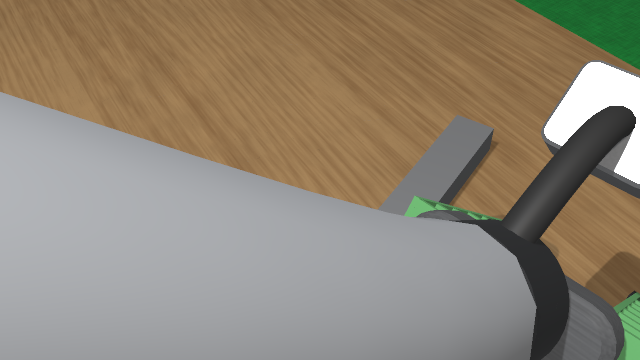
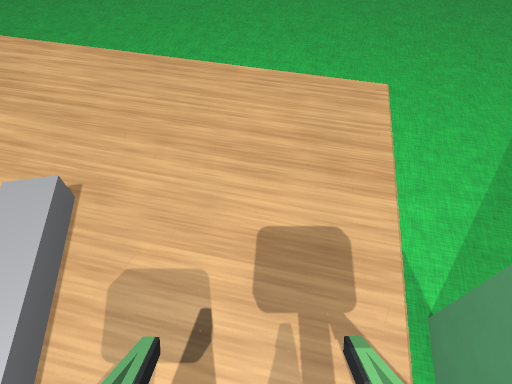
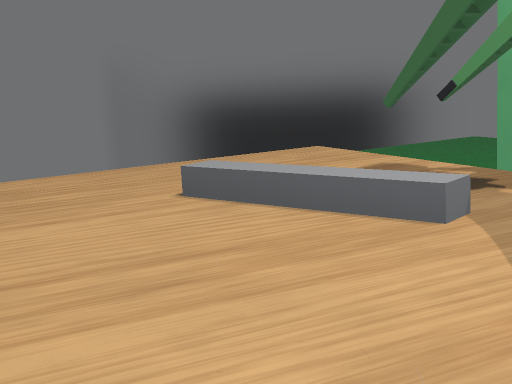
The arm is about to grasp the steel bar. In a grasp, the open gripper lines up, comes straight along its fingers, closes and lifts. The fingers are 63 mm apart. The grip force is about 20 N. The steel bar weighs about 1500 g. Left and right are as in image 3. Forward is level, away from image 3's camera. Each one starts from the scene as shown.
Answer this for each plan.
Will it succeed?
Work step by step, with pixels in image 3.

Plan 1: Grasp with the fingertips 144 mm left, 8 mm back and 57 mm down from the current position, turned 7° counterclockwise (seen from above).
Open fingertips: (213, 188) and (267, 176)
Their height above the table: 7 mm
Way in: a finger hits the steel bar at (231, 168).
Answer: No.

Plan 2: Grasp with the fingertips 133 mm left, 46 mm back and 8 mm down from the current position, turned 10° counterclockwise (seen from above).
Open fingertips: (223, 128) and (278, 120)
Their height above the table: 56 mm
Way in: clear.
Between the pads: nothing. They close 38 mm to the side of it.
Answer: No.

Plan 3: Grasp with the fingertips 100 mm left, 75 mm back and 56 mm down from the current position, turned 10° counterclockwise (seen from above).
Open fingertips: (273, 199) and (325, 184)
Their height above the table: 8 mm
Way in: clear.
The fingers overlap it by 30 mm from their tips.
Width at the pads: 34 mm
Once gripped, the pads press on it head-on.
Weight: about 1500 g
Center of mass: (308, 186)
The pads can hold that.
Answer: Yes.

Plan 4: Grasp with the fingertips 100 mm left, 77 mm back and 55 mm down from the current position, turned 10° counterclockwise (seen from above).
Open fingertips: (273, 197) and (325, 183)
Their height above the table: 9 mm
Way in: clear.
The fingers overlap it by 28 mm from their tips.
Width at the pads: 33 mm
Once gripped, the pads press on it head-on.
Weight: about 1500 g
Center of mass: (308, 186)
The pads can hold that.
Answer: Yes.
